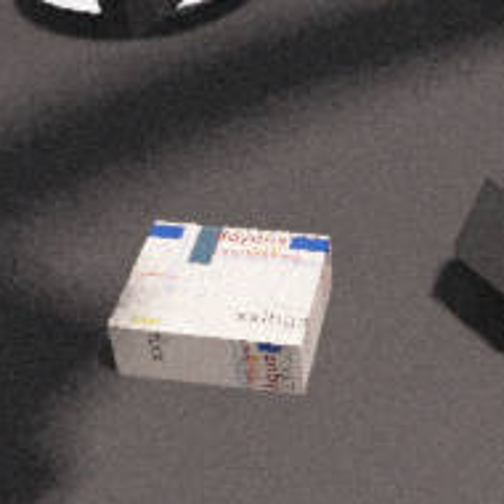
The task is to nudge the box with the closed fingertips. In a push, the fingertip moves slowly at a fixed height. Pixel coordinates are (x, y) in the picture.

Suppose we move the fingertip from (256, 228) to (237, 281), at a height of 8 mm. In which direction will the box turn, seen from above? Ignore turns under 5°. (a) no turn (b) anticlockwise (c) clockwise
a
